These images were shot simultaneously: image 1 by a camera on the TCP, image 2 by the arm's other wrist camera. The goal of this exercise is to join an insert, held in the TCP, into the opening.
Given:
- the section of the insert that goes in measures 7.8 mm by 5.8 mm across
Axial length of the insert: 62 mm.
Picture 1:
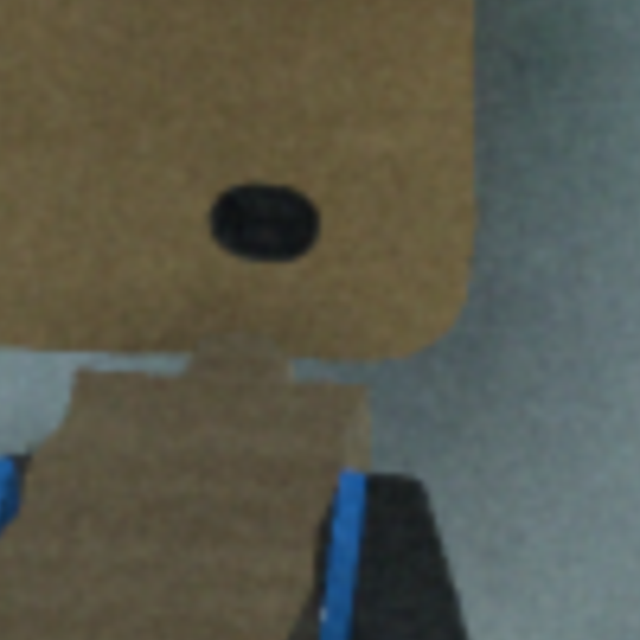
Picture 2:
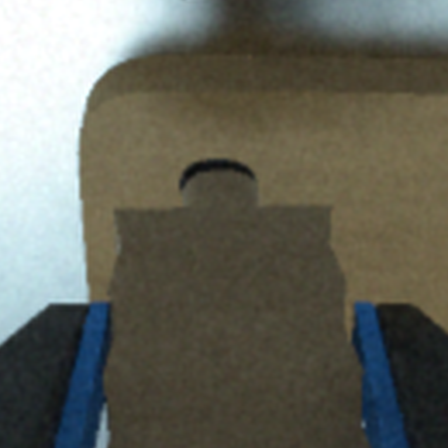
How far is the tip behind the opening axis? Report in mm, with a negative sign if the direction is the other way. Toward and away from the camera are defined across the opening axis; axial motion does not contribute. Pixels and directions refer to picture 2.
-6.0

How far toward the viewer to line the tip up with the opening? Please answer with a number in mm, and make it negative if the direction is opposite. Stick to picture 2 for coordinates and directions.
-6.0

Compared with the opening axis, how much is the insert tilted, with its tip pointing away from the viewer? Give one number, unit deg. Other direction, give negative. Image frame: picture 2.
0

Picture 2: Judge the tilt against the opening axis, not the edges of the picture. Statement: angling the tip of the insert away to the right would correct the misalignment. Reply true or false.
true

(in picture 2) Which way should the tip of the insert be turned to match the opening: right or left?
Right
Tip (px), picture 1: (242, 366)
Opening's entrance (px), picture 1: (264, 223)
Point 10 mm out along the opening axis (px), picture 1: (246, 283)
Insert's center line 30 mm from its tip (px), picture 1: (154, 601)
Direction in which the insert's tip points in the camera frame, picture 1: [0.06, -0.30, 0.95]
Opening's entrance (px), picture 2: (218, 184)
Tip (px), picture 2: (220, 194)
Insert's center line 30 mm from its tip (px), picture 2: (232, 389)
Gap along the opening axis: 11.5 mm
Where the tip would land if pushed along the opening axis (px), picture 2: (221, 137)
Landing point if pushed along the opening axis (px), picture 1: (263, 293)

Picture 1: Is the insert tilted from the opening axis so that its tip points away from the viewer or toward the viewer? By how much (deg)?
Toward, 1°
